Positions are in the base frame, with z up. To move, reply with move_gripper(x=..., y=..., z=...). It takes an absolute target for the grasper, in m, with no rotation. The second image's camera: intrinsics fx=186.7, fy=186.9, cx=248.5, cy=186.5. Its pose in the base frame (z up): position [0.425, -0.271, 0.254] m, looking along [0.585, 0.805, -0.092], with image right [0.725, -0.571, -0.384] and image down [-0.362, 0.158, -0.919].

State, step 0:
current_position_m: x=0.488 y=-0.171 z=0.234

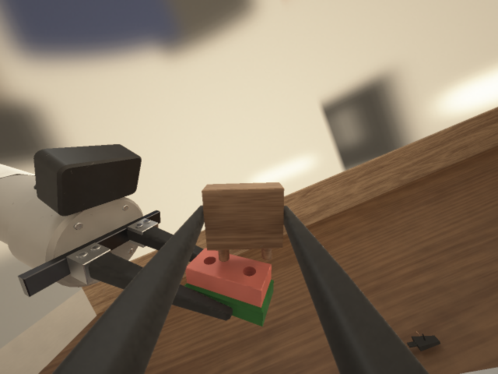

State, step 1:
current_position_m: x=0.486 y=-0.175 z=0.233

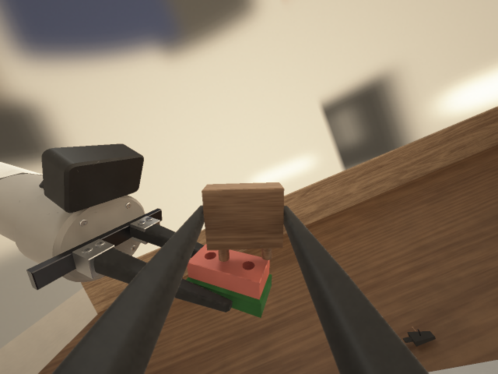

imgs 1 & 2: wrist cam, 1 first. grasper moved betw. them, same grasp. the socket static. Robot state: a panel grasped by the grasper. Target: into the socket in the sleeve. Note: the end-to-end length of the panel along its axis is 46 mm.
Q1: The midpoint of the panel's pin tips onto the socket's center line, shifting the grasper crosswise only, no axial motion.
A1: move_gripper(x=0.479, y=-0.168, z=0.237)
